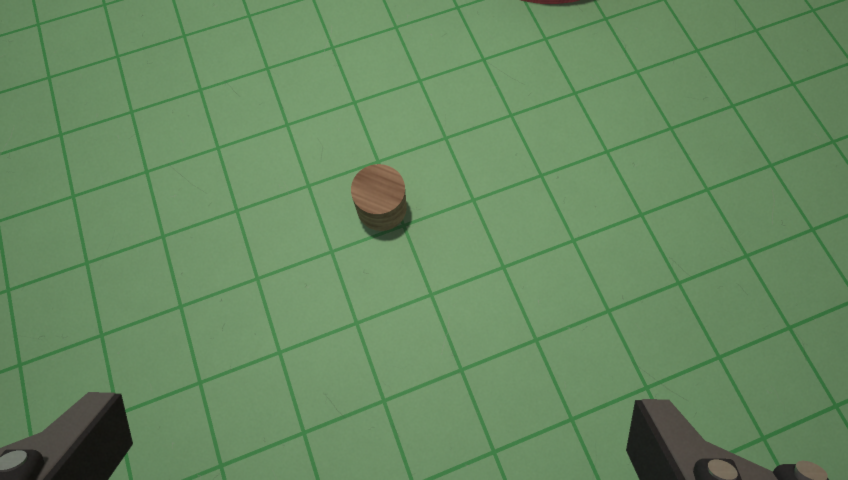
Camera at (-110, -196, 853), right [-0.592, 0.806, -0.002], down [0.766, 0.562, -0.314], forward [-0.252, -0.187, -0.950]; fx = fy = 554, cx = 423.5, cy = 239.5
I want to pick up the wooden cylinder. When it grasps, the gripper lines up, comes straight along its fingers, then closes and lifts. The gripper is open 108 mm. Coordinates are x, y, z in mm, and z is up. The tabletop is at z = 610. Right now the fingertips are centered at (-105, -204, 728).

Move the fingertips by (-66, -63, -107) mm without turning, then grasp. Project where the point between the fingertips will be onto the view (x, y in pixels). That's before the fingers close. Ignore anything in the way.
(375, 211)

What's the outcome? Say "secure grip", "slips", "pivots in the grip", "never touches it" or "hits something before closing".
secure grip

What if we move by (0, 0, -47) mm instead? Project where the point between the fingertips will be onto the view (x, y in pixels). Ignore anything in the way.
(391, 422)

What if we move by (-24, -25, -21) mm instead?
(366, 291)

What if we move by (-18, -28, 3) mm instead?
(327, 275)

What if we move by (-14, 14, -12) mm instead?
(464, 408)
